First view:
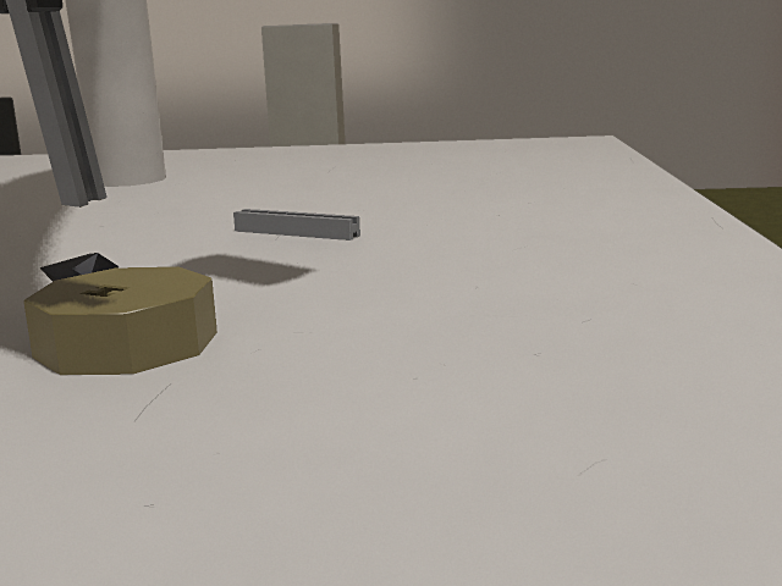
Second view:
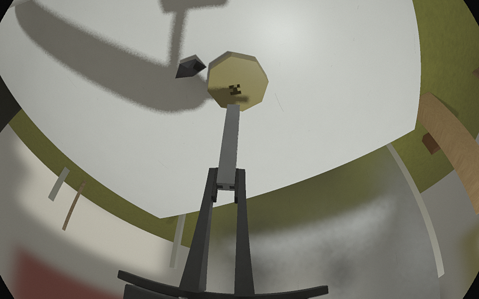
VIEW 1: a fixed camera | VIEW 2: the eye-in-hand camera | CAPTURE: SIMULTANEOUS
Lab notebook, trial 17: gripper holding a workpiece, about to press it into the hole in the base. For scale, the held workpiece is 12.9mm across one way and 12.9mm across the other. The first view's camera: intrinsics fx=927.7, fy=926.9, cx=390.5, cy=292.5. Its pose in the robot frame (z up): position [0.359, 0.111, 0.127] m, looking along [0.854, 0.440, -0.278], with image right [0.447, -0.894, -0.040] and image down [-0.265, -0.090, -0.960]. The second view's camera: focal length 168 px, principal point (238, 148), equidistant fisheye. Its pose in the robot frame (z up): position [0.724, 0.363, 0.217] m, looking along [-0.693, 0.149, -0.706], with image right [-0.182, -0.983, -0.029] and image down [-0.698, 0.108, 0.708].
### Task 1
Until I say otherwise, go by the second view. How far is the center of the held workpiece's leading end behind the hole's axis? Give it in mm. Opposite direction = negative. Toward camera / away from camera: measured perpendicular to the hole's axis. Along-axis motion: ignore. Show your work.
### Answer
The second view: tip at (233, 109), hole at (234, 90)
The first view: tip at (84, 201), hole at (104, 290)
Let g be the gap along the axis, d the offset away from the second view's camera, and s the offset to the right in the second view
s ≈ 0.9 mm
In the second view it looks 20.3 mm out along the axis: 0.43 g + 0.91 d = 20.3
In the first view it looks 36.6 mm out along the axis: 0.97 g - 0.12 d - 0.22 s = 36.6
Solving: g = 38.4 mm, d = 4.1 mm
=> 4.1
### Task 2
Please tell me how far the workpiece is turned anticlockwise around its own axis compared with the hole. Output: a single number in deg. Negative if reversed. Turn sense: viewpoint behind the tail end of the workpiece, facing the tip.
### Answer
-11
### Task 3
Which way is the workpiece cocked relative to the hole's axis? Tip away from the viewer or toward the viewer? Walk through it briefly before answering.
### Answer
If it were straight, the workpiece would be seen about 32° from end-on
It's seen about 39° from end-on
Its tail end leans 39 - 32 = 7° away from the viewer, so its tip points toward the viewer
=> toward
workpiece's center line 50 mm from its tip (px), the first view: (51, 77)
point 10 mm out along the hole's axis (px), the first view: (101, 267)
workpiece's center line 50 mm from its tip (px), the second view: (229, 145)
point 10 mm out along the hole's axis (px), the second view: (234, 93)
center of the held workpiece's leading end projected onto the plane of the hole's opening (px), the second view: (235, 93)
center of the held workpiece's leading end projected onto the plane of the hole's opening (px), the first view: (96, 293)
